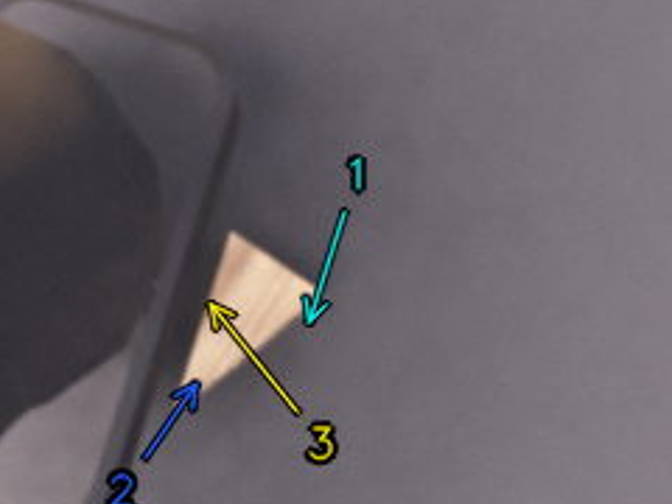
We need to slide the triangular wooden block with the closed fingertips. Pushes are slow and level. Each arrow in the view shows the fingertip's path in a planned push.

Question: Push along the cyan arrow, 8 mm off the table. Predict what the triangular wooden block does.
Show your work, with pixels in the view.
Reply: The push goes from (344, 211) to (309, 321).
In the view, it goes mostly down.
The center of mass is at (244, 314).
The push's line passes right of the center of mass.
Pushing down, right of the center of mass, turns it clockwise.
Answer: It slides, and turns clockwise by about 45° (seen from above).
